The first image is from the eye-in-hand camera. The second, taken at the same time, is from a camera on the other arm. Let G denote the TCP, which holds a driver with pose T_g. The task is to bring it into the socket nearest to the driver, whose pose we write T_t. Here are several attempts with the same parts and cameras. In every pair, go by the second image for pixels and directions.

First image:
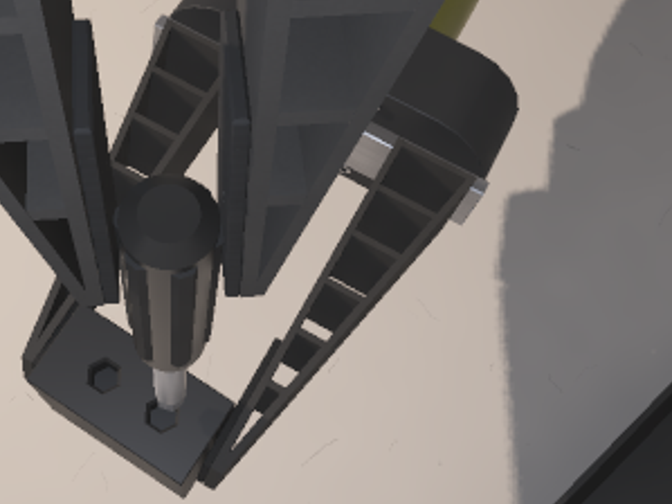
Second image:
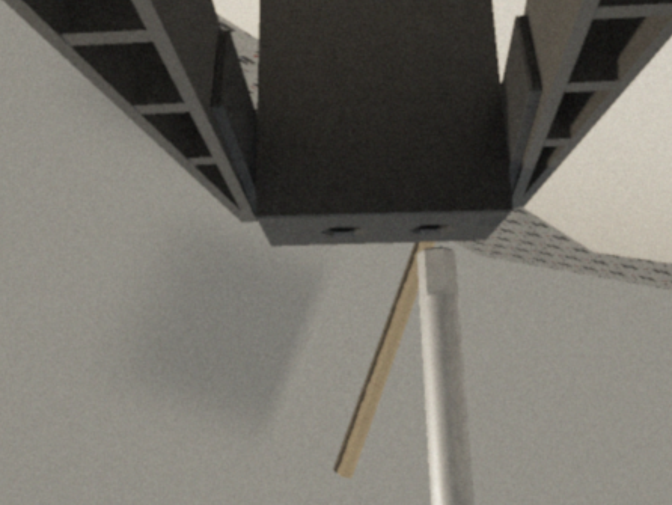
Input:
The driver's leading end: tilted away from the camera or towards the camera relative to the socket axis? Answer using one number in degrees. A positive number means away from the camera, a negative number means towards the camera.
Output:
3

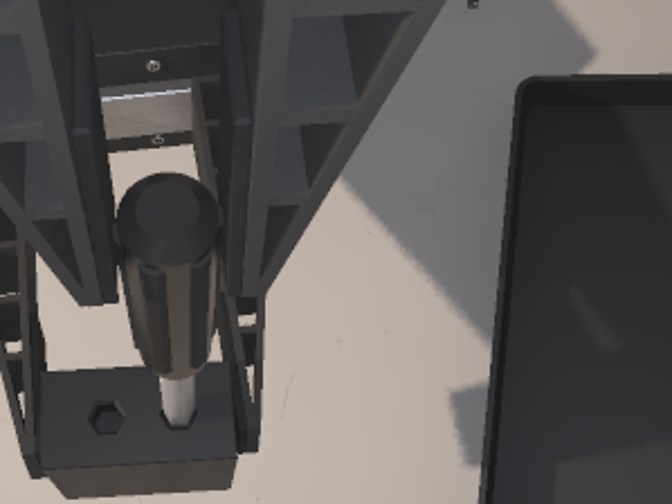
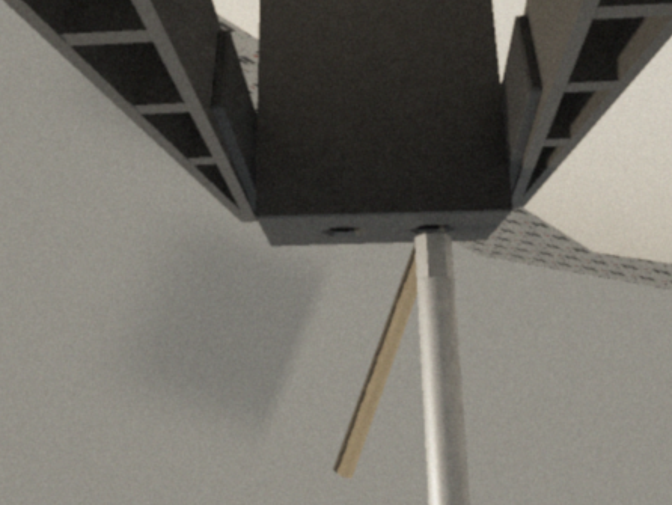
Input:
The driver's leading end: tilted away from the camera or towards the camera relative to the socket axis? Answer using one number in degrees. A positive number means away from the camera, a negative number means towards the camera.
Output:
0

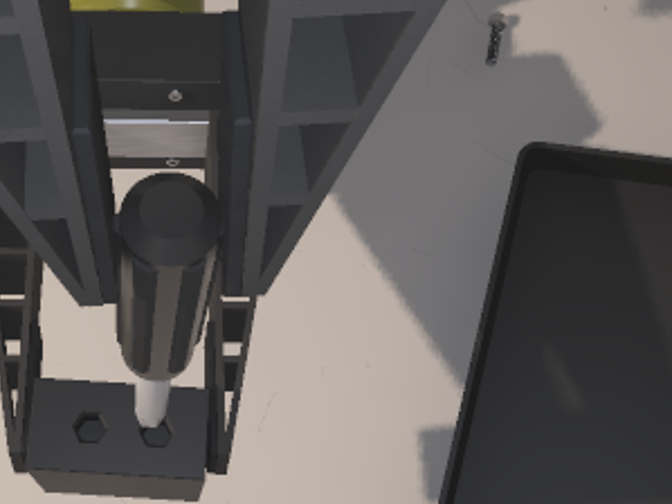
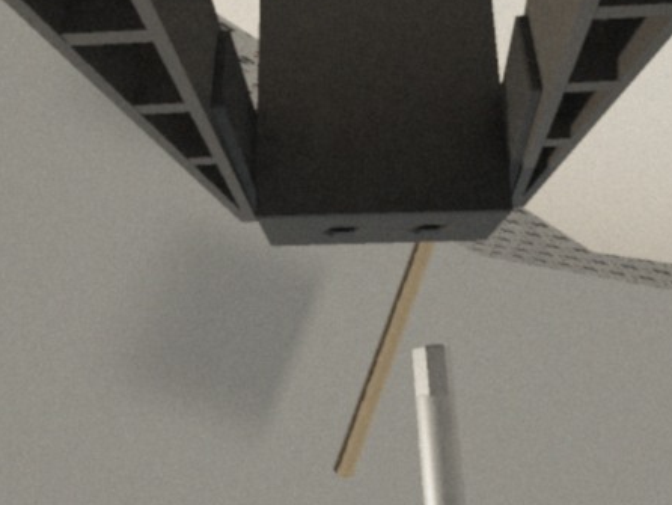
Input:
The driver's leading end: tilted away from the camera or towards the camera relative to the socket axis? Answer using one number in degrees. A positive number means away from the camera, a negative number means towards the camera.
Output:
2

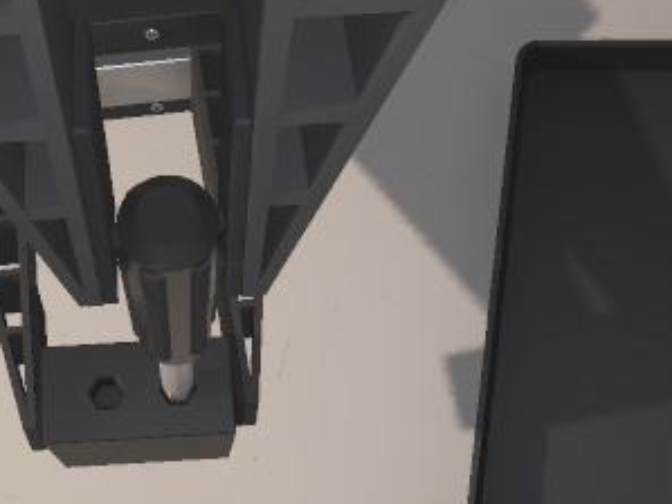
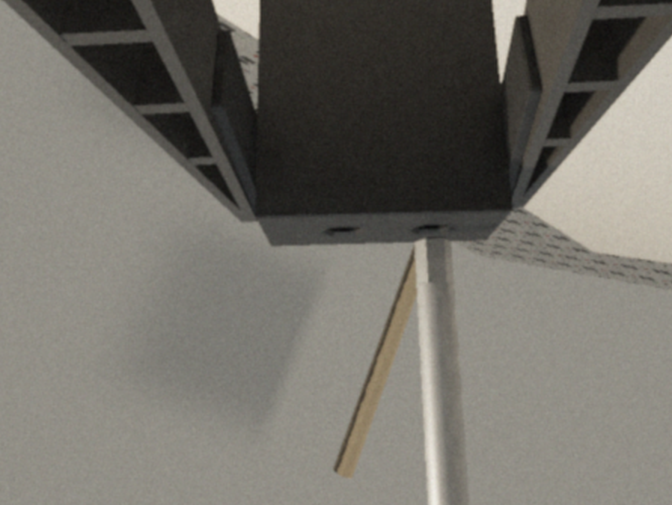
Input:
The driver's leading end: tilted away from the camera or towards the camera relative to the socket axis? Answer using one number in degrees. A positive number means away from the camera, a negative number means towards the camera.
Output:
0
